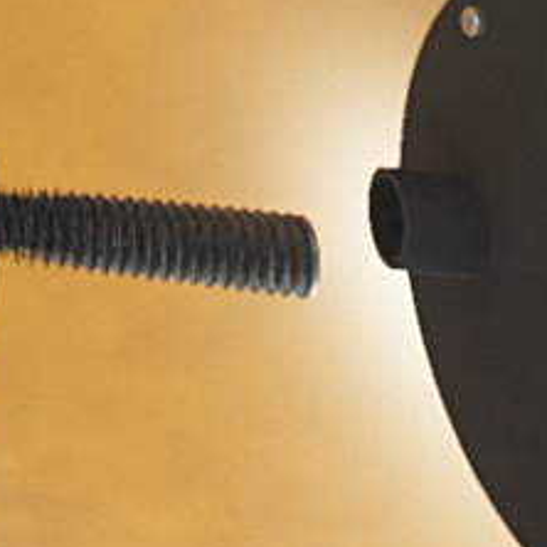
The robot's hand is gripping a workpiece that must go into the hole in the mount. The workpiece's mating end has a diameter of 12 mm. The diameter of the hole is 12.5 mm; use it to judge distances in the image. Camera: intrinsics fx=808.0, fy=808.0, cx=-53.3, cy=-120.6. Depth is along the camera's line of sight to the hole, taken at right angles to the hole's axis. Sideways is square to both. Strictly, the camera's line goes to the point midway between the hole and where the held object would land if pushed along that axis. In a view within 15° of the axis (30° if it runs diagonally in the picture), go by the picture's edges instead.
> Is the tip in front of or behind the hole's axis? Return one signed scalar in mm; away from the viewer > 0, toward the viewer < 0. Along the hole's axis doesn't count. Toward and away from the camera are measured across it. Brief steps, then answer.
Tip at [306, 256], hole at [386, 217]
Gap along the axis ≈ 15.8 mm
Pushed straight in, it lands at [419, 267]
Its miss has a component of 27.9 px toward the viewer
Scale that way ≈ 2.84 px/mm
Offset = 27.9 / 2.84 = 9.8 mm
=> -9.8
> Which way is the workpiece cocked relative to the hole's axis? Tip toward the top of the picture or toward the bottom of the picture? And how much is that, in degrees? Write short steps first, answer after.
Tip at [306, 256]
30 mm back along its center line: [102, 233]
If it were straight, that would be at [101, 235]
The difference has a component of 2.9 px toward the top of the picture
At about 7.15 px/mm, that's 2.9 / 7.15 = 0.4 mm
Its back end leans asin(0.4 / 30) = 1° that way, so its tip points toward the bottom of the picture
=> 1 degree down
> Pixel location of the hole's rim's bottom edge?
[390, 259]
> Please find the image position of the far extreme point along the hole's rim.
[370, 216]
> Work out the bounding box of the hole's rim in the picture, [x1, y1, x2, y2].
[370, 175, 403, 259]
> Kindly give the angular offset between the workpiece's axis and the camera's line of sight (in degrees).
70
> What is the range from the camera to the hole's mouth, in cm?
15.7 cm
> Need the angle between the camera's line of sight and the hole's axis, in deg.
68
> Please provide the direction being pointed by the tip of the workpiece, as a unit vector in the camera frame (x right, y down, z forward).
[0.99, 0.08, -0.07]
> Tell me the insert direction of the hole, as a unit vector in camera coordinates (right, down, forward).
[0.99, 0.05, -0.11]
